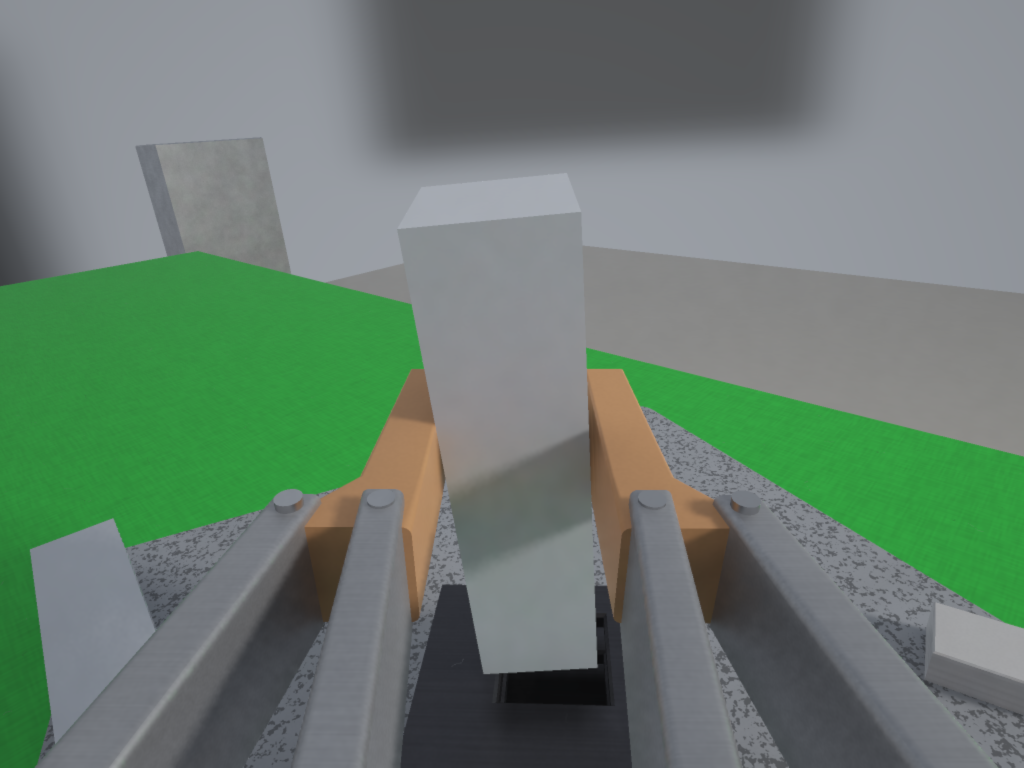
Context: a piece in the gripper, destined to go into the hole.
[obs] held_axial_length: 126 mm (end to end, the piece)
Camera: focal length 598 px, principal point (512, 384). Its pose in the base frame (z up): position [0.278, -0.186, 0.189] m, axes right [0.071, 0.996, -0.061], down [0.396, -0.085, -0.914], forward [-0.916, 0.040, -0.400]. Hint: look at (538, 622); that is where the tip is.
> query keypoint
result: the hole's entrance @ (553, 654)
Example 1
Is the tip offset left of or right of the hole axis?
Left

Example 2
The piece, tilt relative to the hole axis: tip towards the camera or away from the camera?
Away

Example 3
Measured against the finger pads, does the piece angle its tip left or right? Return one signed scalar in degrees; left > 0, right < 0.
-5

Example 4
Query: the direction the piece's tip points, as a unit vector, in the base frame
[-0.12, 0.04, -0.99]

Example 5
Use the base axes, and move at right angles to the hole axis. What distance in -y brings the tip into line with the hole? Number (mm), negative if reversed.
-4.3

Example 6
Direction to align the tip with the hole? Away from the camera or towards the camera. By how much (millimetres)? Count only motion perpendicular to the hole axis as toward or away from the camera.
Away, 0.7 mm

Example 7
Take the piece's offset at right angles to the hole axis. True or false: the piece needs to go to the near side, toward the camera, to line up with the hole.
False

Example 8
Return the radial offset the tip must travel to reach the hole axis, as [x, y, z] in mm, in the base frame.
[-0.4, 4.3, 0.0]

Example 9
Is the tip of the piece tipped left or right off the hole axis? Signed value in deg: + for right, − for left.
2

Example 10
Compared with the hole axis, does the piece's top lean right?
No

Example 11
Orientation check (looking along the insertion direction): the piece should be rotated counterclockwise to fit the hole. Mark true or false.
False

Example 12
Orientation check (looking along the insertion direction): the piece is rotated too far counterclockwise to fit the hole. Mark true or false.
True
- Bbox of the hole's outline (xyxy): [495, 614, 611, 702]
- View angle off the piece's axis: 38°
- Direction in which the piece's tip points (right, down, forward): [0.09, 0.86, 0.51]
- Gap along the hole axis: 14.3 mm
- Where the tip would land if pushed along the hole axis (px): (540, 657)
